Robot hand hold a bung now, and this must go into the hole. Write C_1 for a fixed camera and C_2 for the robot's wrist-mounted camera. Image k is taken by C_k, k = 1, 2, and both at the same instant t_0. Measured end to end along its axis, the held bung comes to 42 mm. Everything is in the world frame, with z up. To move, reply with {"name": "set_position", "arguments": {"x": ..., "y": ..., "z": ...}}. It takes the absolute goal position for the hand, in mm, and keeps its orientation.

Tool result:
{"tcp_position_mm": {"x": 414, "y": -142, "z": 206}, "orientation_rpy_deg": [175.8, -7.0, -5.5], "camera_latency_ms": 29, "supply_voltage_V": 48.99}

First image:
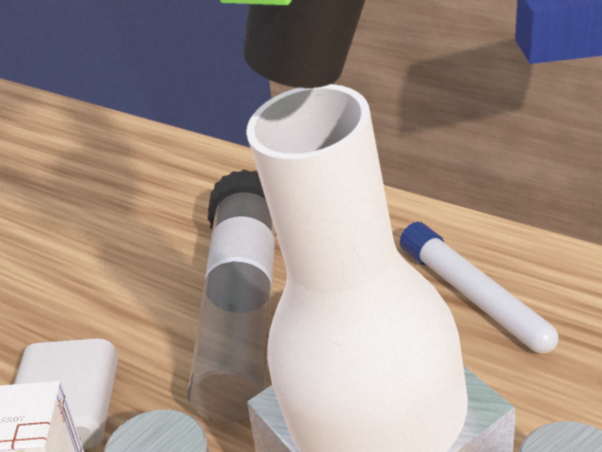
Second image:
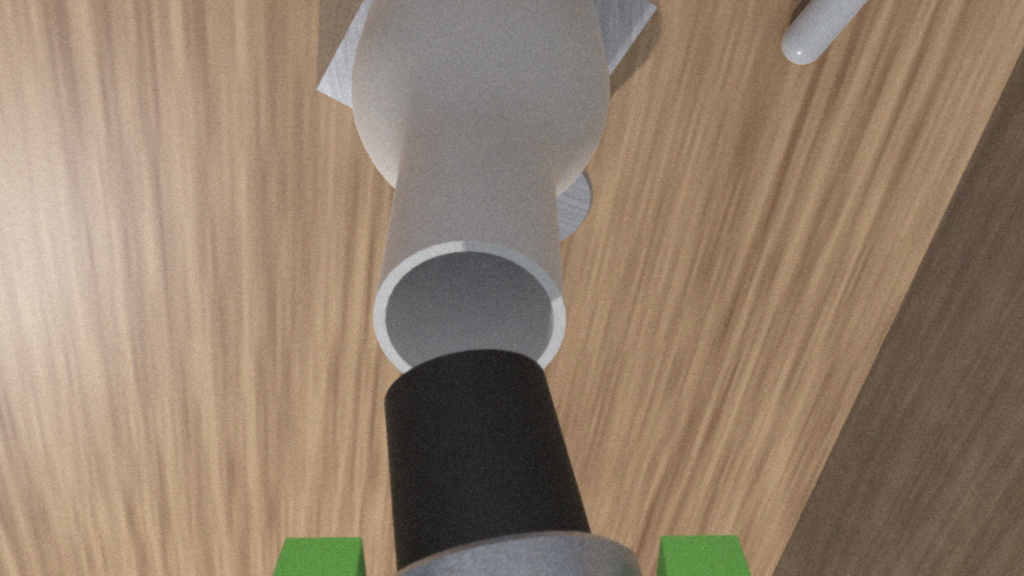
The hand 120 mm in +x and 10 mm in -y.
{"name": "set_position", "arguments": {"x": 534, "y": -152, "z": 206}}

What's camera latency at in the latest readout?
29 ms
